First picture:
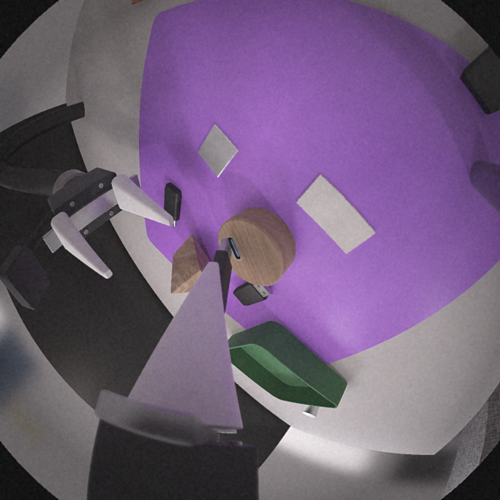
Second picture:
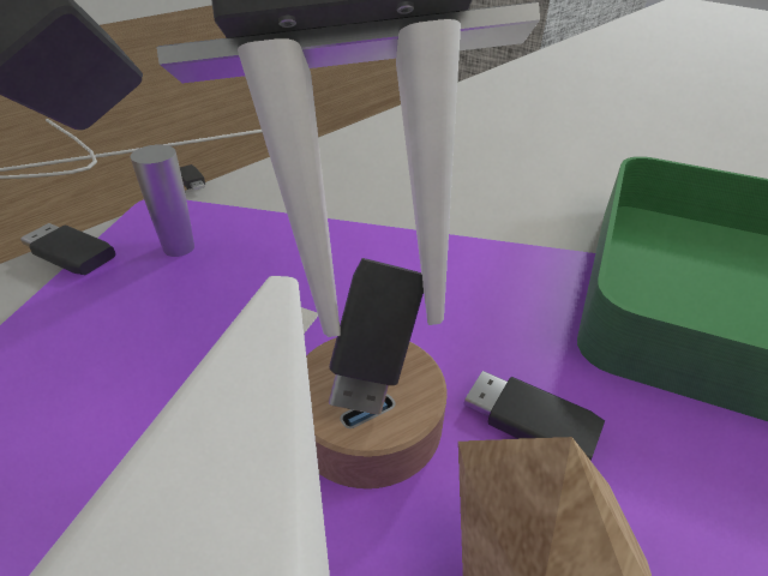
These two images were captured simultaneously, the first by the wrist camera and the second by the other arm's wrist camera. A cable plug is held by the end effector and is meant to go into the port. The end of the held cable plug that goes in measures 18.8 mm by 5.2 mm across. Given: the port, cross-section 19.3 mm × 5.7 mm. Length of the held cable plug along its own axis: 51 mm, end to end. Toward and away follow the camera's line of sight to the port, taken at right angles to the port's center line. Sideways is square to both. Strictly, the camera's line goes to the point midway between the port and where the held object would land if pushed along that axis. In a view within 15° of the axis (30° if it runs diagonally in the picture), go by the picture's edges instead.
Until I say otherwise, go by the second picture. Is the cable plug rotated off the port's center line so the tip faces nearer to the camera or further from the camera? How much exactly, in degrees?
31 deg nearer
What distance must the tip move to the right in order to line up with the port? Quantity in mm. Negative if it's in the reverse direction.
4.7
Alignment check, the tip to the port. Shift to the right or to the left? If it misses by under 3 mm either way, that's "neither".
right
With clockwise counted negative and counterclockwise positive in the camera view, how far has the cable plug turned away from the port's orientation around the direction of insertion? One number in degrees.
-27°
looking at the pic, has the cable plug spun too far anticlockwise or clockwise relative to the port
clockwise
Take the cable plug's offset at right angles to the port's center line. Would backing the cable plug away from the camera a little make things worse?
No
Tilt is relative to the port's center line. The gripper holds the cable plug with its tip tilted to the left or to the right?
The tip is tilted to the left.
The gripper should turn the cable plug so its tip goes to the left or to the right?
So the tip goes to the right.
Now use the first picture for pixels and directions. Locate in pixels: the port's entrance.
(234, 248)
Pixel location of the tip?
(226, 245)
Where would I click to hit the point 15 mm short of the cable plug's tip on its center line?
(223, 263)
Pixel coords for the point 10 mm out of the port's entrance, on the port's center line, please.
(225, 255)
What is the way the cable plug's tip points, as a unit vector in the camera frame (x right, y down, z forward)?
[0.09, -0.82, 0.56]
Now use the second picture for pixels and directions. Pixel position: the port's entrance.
(368, 410)
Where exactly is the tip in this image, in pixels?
(354, 407)
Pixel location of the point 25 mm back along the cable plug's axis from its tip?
(373, 339)
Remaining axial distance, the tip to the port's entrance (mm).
5.3 mm
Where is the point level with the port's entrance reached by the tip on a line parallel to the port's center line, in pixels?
(354, 417)
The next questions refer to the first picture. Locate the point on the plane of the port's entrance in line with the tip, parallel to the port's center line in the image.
(231, 242)
